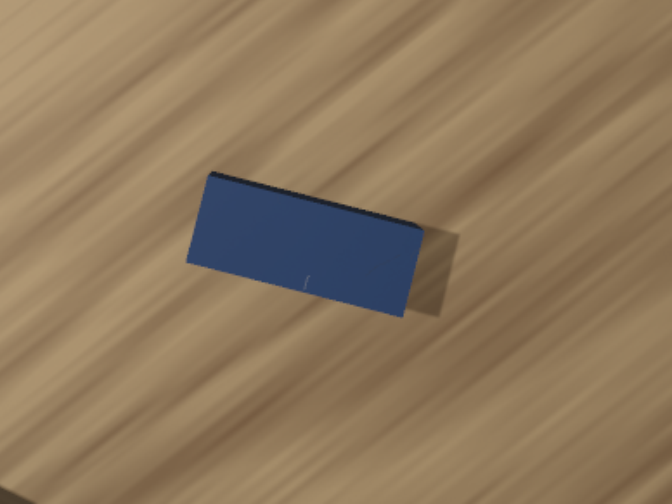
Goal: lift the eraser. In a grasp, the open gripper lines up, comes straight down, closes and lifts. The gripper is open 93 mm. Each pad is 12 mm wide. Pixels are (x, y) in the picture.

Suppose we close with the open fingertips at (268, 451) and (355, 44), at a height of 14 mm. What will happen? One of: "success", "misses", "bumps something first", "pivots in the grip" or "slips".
misses
